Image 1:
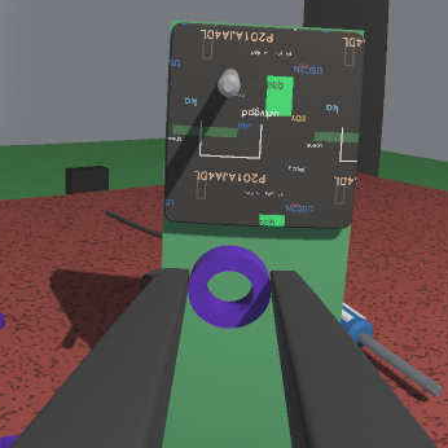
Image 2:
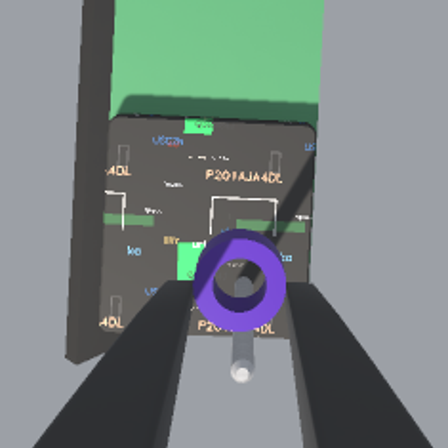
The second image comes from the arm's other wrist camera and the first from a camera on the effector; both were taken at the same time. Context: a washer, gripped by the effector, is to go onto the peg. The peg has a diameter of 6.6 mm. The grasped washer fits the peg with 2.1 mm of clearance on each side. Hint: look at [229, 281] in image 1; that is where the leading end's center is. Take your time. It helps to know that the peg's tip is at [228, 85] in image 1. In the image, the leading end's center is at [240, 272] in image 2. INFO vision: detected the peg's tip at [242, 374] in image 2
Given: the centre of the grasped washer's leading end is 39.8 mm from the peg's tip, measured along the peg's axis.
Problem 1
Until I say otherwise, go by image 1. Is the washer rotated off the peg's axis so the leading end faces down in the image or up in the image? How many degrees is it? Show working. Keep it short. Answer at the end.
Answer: Leading end at [229, 281]
10 mm back along its center line: [229, 298]
If it were straight, that would be at [229, 298]
The difference has a component of 0.0 px up in the image
At about 4.03 px/mm, that's 0.0 / 4.03 = 0.0 mm
Its rear end leans asin(0.0 / 10) = 0° that way
Answer: 0°

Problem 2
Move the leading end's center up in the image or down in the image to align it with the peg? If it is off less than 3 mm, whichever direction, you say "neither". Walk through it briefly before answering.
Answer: Leading end at [229, 281], peg at [228, 85]
Gap along the axis ≈ 39.8 mm
Pushed straight on, it lands at [230, 230]
Its miss has a component of 145.0 px down in the image
Scale that way ≈ 3.3 px/mm
Offset = 145.0 / 3.3 = 43.9 mm
Answer: Up
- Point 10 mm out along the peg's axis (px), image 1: [228, 87]
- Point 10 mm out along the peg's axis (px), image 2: [242, 395]
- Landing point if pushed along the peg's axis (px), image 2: [241, 216]
